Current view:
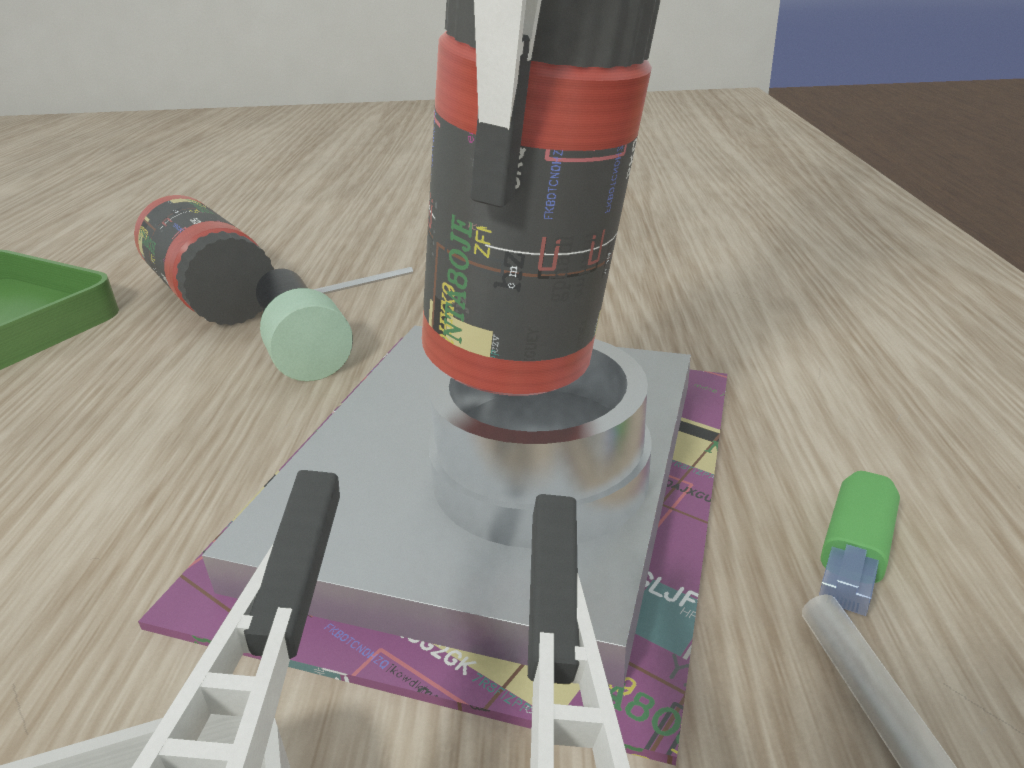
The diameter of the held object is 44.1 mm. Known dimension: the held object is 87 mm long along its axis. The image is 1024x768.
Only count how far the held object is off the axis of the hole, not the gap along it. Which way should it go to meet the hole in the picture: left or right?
Right
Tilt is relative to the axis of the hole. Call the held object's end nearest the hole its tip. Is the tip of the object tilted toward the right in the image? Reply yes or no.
no
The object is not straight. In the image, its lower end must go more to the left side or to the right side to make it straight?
right
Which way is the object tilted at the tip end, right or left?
Left
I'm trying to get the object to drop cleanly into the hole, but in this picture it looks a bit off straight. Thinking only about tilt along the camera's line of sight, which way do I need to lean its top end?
Away from the camera
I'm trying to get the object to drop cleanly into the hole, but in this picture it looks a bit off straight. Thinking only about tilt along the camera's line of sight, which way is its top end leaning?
Toward the camera
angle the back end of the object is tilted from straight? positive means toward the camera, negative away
+4°
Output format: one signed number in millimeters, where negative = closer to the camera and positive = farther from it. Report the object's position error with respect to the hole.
-4.2
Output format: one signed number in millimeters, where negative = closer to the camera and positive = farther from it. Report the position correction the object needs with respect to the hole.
4.2
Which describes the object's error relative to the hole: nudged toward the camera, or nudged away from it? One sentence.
It's nudged toward the camera.
